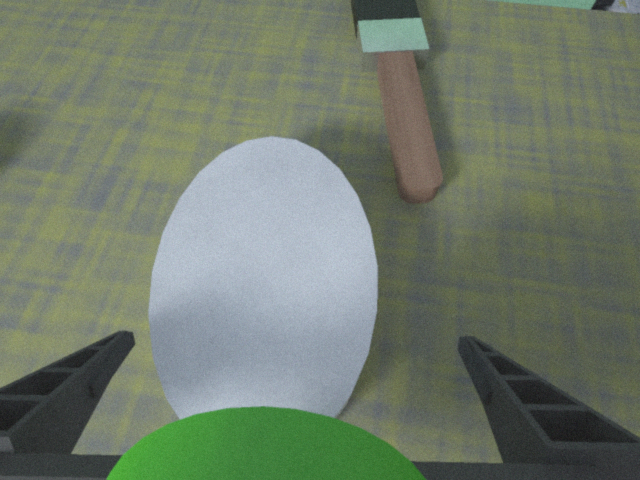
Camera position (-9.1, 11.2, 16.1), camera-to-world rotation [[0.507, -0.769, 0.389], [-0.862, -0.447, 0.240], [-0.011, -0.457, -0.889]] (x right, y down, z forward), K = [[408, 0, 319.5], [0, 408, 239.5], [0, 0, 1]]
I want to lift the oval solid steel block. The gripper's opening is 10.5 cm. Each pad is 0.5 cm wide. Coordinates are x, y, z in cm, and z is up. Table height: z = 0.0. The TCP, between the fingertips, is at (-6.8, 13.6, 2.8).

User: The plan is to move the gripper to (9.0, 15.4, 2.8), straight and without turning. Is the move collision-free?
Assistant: No
